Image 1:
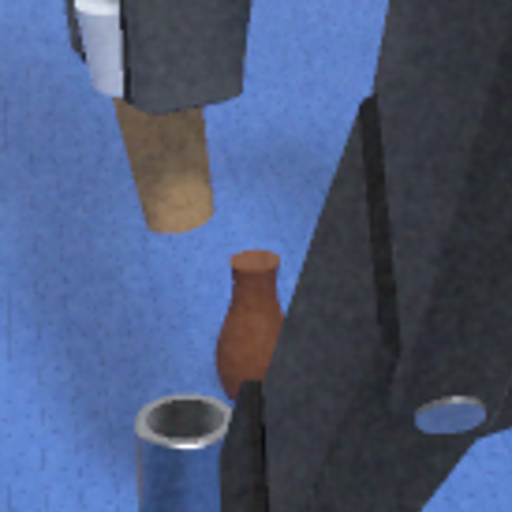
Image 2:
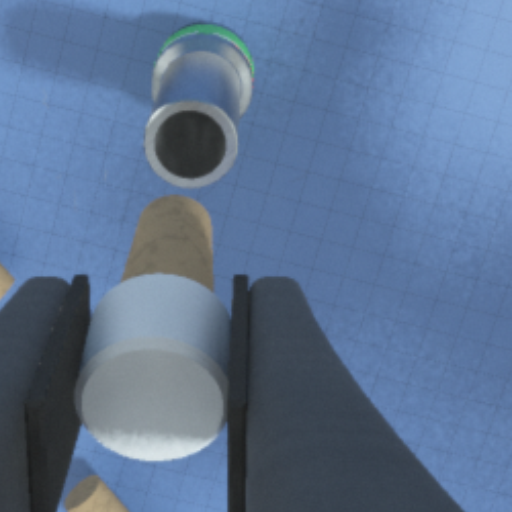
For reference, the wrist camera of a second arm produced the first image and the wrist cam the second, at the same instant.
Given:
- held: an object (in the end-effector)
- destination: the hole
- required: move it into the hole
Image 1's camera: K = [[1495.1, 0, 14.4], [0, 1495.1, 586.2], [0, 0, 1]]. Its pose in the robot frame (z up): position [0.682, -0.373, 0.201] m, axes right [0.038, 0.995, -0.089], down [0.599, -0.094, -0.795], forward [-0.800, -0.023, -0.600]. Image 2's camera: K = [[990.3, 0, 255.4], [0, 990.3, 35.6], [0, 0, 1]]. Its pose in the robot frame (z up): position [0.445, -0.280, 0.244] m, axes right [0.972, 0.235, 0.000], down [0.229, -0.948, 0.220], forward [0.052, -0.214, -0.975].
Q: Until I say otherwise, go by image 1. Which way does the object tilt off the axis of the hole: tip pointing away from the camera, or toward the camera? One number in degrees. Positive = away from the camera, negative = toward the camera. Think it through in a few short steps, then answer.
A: If it were straight, the object would be seen about 66° from end-on
It's seen about 63° from end-on
Its tail end leans 66 - 63 = 3° toward the camera, so its tip points away from the camera
So: 3

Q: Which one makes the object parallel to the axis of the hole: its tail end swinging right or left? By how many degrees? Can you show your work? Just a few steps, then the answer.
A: Tip at (180, 216)
10 mm back along its center line: (169, 161)
If it were straight, that would be at (178, 158)
The difference has a component of 9.2 px left
At about 6.22 px/mm, that's 9.2 / 6.22 = 1.5 mm
Its tail end leans asin(1.5 / 10) = 9° that way, so its tip points right
So: Right, 9 deg

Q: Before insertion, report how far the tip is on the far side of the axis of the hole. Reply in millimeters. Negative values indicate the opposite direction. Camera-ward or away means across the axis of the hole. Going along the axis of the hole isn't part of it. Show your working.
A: Image 1: tip at (180, 216), hole at (185, 419)
Image 2: tip at (175, 226), hole at (190, 144)
Let g be the gap along the axis, d the offset away from image 1's camera, and s the offset to the right in image 1
s ≈ 0.0 mm
In image 1 it looks 33.4 mm out along the axis: 0.86 g + 0.51 d = 33.4
In image 2 it looks 0.1 mm across the axis (right is positive): -0.99 d + 0.15 s = 0.1
Solving: g = 38.9 mm, d = -0.1 mm
So: -0.1
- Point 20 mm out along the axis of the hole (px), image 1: (182, 319)
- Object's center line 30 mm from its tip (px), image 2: (159, 354)
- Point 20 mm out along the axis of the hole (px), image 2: (182, 182)
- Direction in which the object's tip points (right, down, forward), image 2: [-0.01, -0.37, 0.93]
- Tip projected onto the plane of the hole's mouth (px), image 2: (190, 145)
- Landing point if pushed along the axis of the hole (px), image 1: (185, 419)

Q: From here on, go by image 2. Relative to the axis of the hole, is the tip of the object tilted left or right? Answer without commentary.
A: Left
